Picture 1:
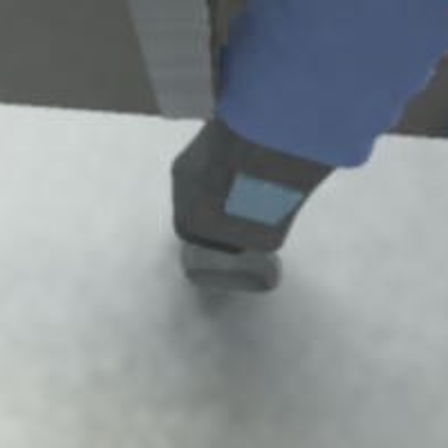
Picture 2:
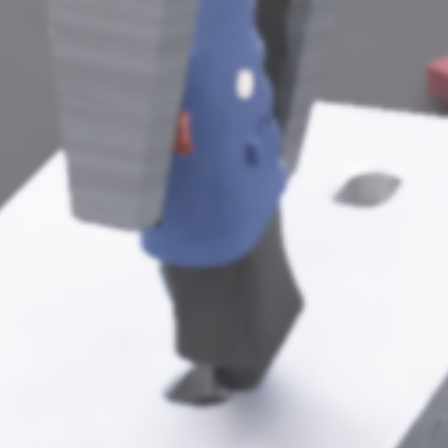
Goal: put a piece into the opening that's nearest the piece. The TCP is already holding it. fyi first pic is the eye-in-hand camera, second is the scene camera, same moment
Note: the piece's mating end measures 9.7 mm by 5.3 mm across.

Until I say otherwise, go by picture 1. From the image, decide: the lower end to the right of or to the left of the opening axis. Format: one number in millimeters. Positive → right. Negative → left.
-3.5
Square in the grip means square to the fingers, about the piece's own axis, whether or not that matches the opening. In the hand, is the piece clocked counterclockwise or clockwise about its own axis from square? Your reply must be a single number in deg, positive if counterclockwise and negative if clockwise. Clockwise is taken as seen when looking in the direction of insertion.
3.2
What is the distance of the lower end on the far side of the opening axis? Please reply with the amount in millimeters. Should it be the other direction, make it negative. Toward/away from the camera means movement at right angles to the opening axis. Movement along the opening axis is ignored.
2.7
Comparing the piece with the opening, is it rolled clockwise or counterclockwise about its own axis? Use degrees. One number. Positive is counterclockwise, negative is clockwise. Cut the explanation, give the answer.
-1.9
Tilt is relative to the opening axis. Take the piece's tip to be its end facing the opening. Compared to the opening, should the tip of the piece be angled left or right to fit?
Right.
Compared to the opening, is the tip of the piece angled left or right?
Left.
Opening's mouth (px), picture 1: [232, 265]
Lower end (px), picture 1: [209, 231]
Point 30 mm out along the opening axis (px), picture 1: [297, 50]
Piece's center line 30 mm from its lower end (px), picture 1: [341, 33]
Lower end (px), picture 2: [248, 364]
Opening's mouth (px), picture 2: [207, 380]
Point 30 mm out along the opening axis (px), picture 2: [191, 114]
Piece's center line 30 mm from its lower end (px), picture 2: [197, 130]
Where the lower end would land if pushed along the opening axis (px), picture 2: [249, 374]
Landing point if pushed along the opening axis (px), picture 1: [207, 239]
